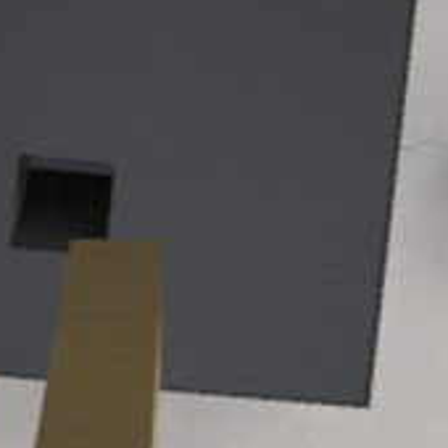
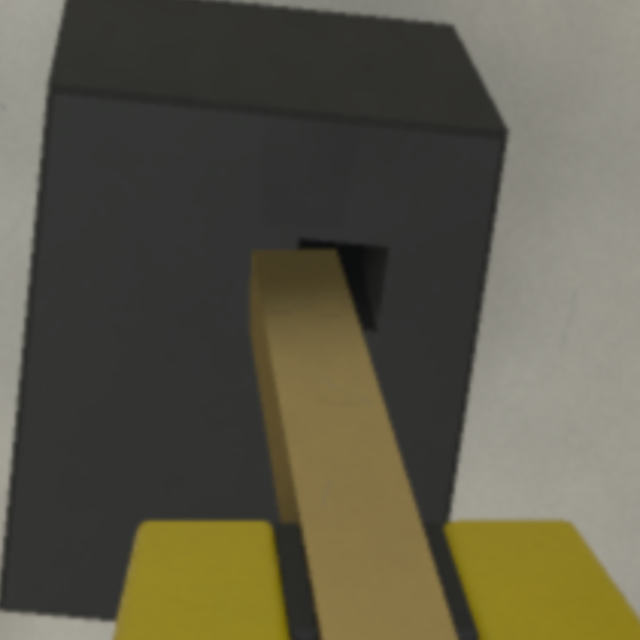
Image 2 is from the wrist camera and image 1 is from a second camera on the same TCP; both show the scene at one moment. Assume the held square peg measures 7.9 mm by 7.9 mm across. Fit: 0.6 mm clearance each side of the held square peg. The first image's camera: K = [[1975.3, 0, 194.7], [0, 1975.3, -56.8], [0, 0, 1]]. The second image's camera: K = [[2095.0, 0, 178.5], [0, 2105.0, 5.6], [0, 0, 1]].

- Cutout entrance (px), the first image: (62, 205)
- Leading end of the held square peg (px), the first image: (117, 281)
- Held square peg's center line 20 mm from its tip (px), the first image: (107, 375)
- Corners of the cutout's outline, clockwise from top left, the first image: (18, 154), (115, 162), (106, 256), (10, 248)
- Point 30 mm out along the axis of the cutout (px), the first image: (44, 312)
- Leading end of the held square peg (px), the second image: (292, 290)
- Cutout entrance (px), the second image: (338, 285)
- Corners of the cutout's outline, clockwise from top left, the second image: (298, 237), (389, 247), (377, 331), (288, 322)
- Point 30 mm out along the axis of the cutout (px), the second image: (365, 414)
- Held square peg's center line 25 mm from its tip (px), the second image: (315, 388)
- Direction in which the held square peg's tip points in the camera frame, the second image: [-0.02, -0.19, 0.98]
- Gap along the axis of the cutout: 11 mm
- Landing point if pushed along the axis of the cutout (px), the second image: (286, 248)
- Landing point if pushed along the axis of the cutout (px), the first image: (119, 244)
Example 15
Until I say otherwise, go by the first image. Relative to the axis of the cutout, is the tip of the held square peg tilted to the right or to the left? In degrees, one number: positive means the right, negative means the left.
1
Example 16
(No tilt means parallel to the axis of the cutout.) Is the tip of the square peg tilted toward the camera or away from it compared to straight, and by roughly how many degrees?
Toward the camera, 3°
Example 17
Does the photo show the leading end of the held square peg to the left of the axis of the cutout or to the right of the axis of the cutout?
Right
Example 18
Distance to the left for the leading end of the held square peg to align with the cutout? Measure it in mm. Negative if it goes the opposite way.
6
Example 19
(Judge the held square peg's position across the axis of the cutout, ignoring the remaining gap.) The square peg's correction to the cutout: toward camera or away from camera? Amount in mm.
Toward camera, 3 mm.
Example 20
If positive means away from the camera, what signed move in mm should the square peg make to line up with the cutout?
-3 mm
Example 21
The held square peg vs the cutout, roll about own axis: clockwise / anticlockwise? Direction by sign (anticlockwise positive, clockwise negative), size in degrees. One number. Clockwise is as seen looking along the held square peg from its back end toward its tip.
6
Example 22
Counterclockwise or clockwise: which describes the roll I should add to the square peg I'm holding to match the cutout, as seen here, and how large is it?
Clockwise, 6°.
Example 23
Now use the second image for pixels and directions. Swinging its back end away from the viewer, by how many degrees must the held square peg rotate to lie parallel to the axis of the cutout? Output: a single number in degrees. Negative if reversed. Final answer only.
3
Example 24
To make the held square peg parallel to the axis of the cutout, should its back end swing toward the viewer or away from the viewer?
Away
